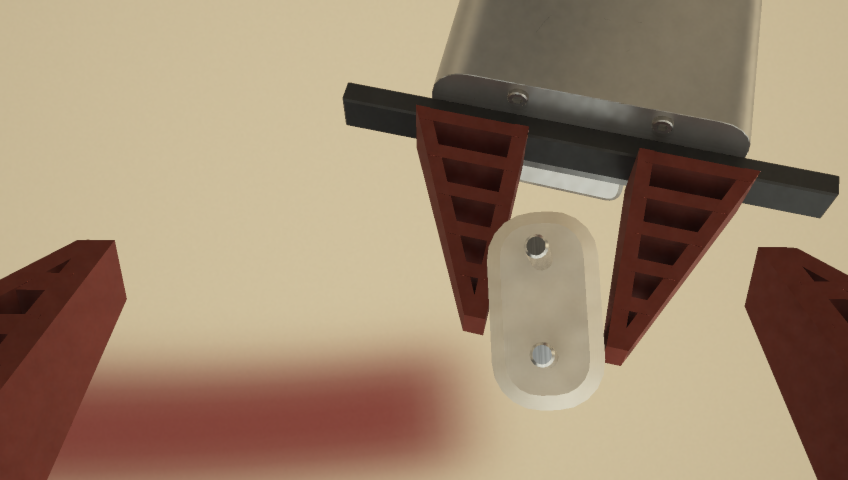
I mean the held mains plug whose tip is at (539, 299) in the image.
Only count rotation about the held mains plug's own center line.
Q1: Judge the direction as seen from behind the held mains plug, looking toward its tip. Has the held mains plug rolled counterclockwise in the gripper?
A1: no

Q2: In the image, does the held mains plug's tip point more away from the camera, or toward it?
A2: toward

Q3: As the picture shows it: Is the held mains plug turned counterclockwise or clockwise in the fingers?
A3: counterclockwise
